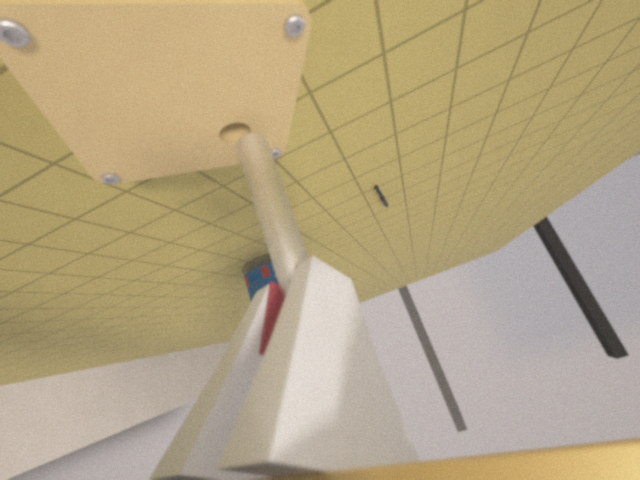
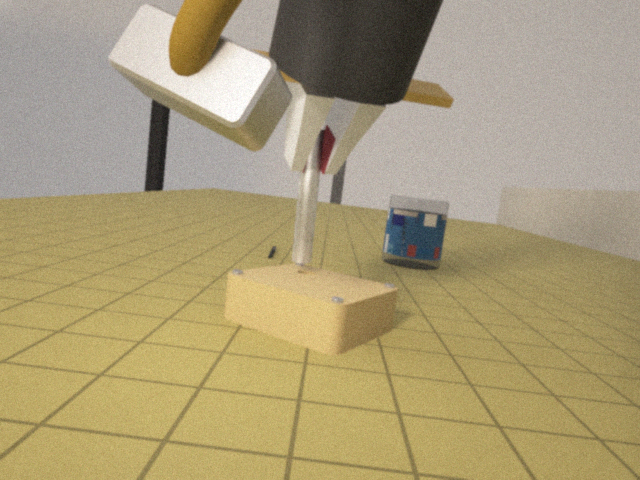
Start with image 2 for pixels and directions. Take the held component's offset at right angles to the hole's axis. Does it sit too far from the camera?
Yes.
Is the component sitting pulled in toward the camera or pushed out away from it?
Pushed out away from the camera, 2 mm.
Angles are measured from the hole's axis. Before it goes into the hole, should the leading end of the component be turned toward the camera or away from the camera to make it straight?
toward
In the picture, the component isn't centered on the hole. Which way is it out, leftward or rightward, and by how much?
Leftward, 4 mm
